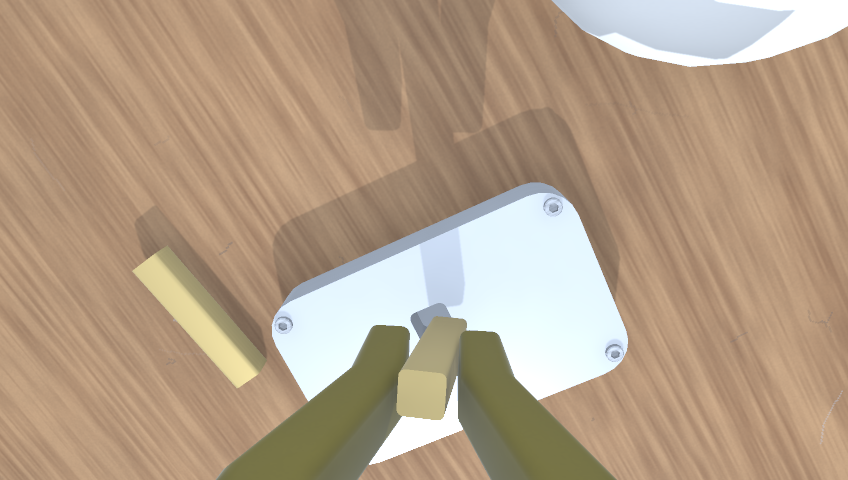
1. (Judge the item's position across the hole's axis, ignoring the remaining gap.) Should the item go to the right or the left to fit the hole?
It should go to the left.
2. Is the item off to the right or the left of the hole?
It's off to the right.
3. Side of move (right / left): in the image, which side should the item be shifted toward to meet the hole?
Left
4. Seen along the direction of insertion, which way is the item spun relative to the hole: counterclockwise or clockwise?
It's spun clockwise.
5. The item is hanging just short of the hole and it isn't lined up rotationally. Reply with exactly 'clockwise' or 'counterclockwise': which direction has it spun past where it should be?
clockwise
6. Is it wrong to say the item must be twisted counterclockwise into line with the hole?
No
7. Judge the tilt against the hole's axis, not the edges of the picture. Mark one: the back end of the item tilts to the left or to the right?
left
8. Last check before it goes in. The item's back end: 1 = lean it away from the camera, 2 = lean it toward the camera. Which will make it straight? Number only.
1
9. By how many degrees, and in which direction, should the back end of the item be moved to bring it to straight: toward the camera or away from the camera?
10°, away from the camera
